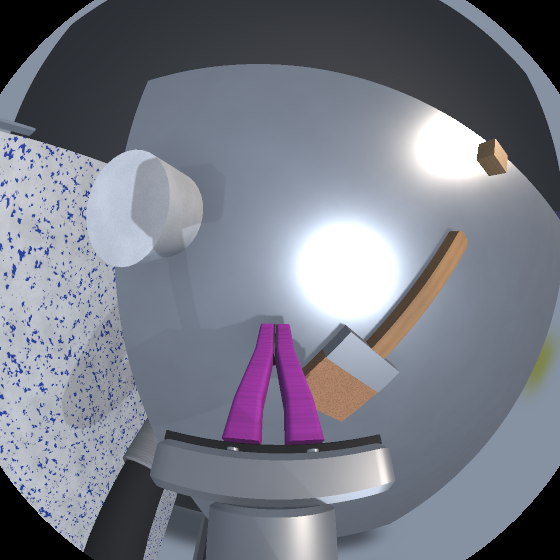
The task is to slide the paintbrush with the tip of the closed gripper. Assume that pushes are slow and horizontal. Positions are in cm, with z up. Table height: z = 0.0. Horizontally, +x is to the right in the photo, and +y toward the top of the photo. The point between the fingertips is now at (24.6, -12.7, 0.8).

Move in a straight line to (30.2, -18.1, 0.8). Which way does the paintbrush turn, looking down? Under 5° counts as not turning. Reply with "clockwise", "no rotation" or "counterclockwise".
counterclockwise

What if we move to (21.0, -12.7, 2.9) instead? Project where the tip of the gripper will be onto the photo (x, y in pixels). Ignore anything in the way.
(216, 347)

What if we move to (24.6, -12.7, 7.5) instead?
(273, 402)

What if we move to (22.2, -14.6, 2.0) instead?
(240, 365)
